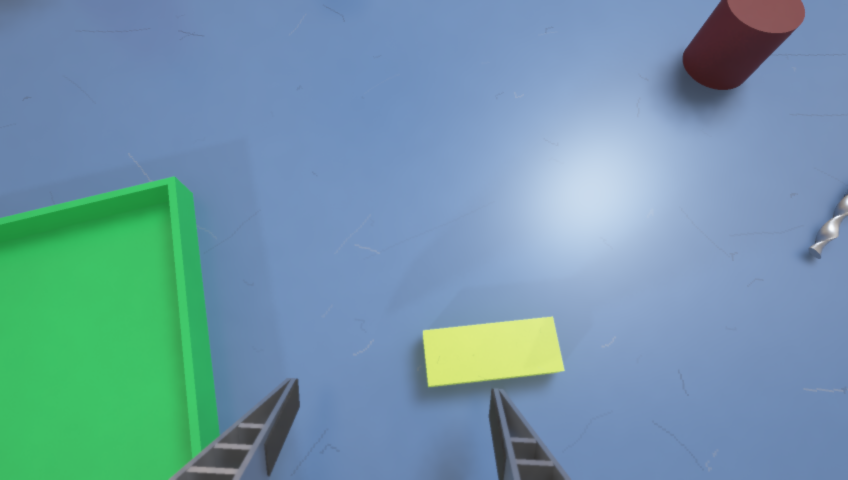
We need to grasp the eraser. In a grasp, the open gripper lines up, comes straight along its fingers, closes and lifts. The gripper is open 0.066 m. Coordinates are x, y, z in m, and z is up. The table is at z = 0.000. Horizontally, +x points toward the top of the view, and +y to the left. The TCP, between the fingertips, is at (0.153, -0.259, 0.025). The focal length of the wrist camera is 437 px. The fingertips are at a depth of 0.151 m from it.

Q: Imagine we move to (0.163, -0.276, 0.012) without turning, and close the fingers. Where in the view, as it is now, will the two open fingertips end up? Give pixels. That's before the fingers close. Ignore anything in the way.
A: (353, 365) and (526, 374)

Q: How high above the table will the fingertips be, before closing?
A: 0.012 m

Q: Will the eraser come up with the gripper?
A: No
